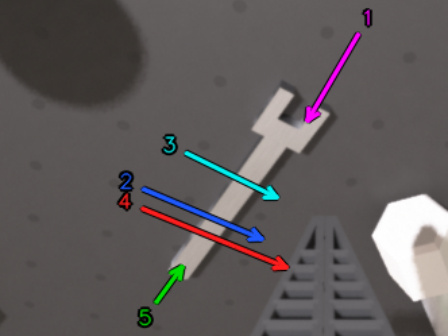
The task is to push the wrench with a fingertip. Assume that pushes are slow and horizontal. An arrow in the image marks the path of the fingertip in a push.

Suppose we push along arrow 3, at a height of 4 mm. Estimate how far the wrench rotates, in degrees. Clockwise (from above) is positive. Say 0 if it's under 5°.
20
